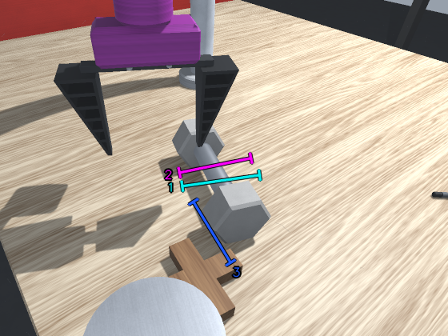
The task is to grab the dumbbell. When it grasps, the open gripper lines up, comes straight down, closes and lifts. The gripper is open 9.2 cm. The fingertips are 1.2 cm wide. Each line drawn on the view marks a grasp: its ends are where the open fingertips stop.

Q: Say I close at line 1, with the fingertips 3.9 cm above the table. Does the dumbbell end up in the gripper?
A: No
